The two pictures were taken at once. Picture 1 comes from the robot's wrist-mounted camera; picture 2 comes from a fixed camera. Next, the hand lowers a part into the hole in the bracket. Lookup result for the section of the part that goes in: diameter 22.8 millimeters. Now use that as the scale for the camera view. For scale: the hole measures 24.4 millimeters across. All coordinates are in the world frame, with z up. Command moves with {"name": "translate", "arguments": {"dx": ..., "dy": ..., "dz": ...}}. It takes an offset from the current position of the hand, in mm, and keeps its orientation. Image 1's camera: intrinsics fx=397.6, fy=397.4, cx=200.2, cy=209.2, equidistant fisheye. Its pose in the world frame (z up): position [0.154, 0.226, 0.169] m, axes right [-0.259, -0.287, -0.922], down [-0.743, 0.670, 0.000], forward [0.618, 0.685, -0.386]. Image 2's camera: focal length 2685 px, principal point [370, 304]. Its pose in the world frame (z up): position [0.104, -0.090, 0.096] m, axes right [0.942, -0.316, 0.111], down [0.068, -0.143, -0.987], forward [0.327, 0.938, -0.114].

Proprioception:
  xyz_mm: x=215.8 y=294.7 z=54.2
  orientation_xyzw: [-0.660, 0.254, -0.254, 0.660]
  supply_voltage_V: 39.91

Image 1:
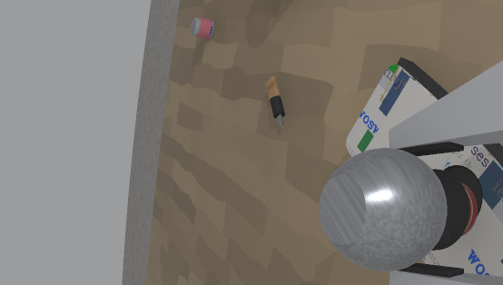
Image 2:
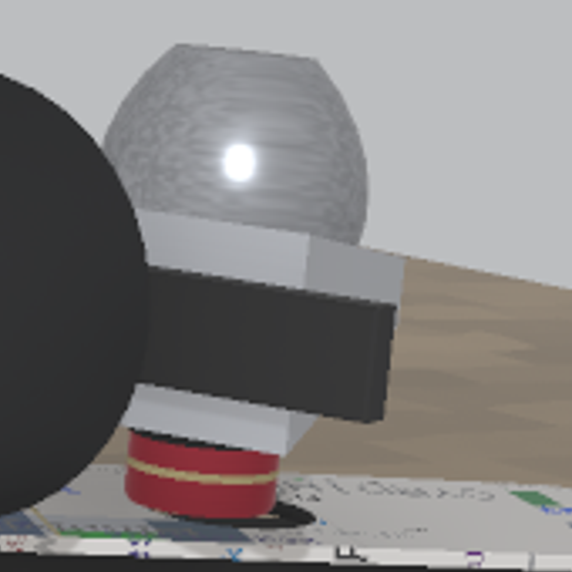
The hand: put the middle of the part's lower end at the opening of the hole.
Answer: {"name": "translate", "arguments": {"dx": 3.8, "dy": -3.5, "dz": -0.2}}
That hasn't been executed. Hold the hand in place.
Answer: {"name": "translate", "arguments": {"dx": 0.0, "dy": 0.0, "dz": 0.0}}
